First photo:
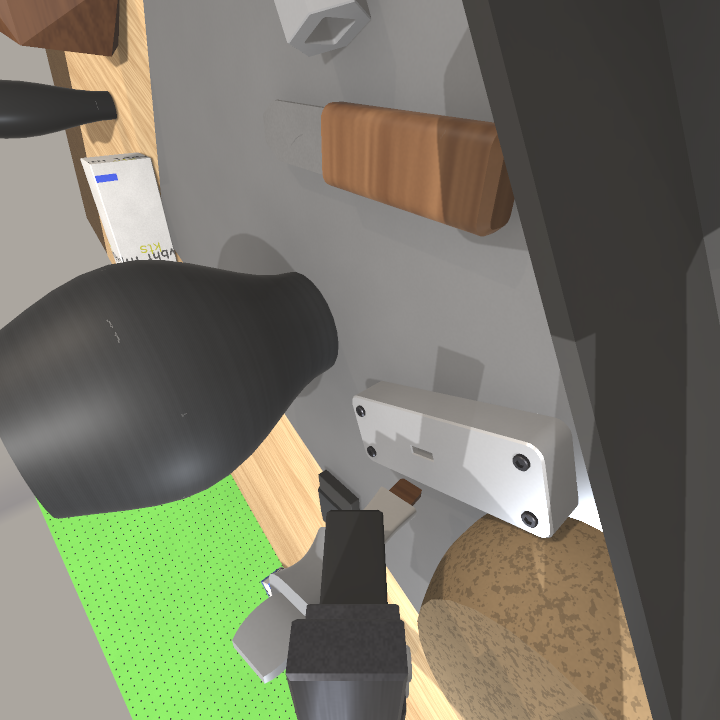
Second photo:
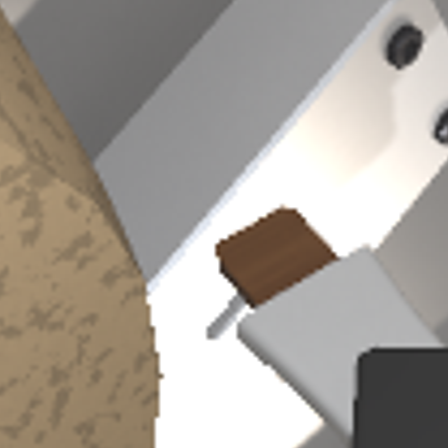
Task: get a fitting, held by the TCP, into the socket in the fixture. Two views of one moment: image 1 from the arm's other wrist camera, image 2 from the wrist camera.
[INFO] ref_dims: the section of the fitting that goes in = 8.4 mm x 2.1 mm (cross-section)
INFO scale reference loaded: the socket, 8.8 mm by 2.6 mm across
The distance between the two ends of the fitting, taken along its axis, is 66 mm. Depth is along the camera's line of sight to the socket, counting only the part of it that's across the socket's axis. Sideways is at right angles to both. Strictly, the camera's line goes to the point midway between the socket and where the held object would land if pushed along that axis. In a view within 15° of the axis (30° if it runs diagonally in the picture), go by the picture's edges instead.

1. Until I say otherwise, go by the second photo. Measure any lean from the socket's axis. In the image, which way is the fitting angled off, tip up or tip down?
Tip up
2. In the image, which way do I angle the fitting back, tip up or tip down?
Tip down
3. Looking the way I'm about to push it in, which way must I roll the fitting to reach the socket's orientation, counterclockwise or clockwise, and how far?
Counterclockwise, 21.6°.
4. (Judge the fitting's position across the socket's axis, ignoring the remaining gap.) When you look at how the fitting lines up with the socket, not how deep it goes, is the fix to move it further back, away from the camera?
Yes
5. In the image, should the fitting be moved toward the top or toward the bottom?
Bottom
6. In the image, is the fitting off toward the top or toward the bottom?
Top
